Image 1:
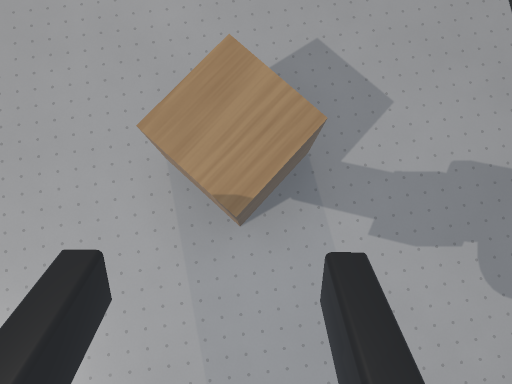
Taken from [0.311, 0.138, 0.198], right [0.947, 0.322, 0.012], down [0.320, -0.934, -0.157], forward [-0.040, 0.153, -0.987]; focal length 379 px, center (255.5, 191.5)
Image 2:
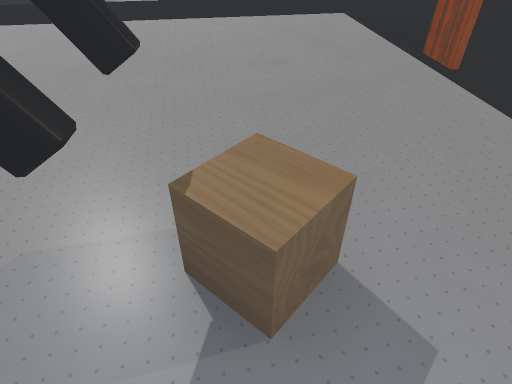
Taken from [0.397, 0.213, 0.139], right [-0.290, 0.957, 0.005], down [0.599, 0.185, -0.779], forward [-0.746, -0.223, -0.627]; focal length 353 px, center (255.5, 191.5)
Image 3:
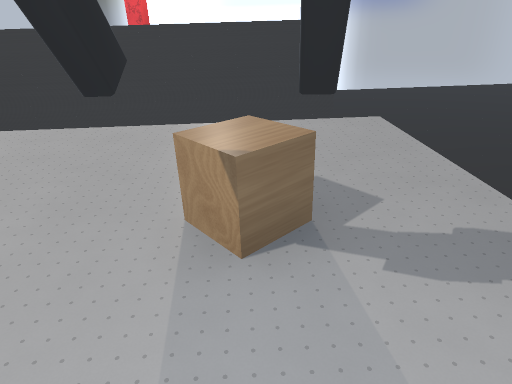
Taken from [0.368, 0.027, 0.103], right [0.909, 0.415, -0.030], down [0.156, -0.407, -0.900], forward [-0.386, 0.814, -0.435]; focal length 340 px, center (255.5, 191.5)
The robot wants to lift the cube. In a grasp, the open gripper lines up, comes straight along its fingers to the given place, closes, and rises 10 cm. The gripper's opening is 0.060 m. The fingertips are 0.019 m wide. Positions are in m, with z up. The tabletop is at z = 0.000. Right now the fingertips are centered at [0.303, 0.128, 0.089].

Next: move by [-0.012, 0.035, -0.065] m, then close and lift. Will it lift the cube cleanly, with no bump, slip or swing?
No

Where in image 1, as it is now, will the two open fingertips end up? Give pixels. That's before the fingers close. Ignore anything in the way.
[166, 185] and [295, 186]

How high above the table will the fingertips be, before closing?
0.024 m

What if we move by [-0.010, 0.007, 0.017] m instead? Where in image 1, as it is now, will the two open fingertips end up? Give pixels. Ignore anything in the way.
[56, 237] and [303, 239]

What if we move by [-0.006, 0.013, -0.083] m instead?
[168, 236] and [287, 237]

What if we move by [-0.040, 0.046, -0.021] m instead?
[74, 110] and [241, 112]

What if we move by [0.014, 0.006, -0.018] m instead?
[177, 267] and [357, 269]
